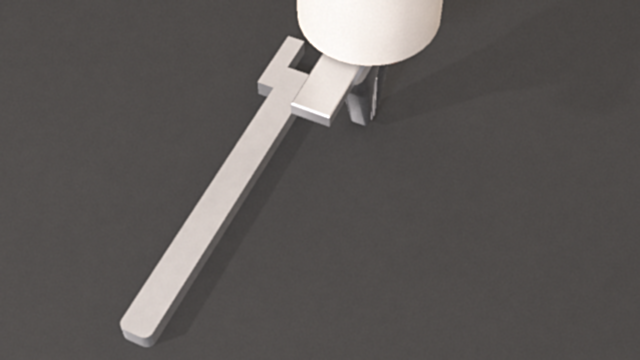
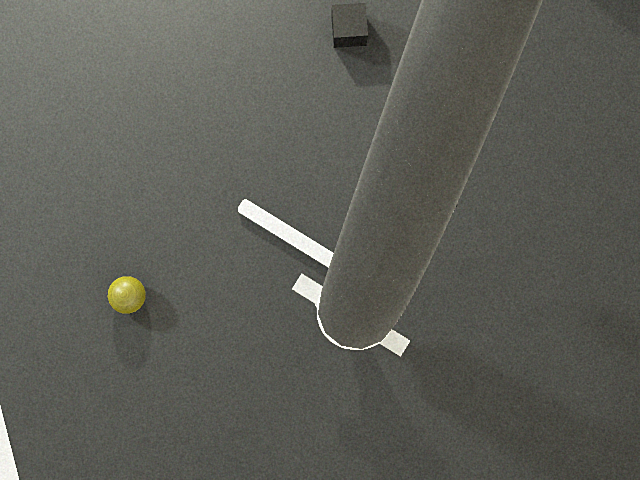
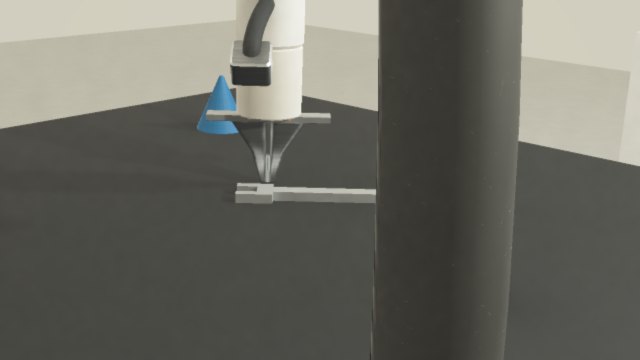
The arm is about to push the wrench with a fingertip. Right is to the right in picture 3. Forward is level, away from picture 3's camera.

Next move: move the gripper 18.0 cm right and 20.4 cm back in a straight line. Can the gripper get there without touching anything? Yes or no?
No
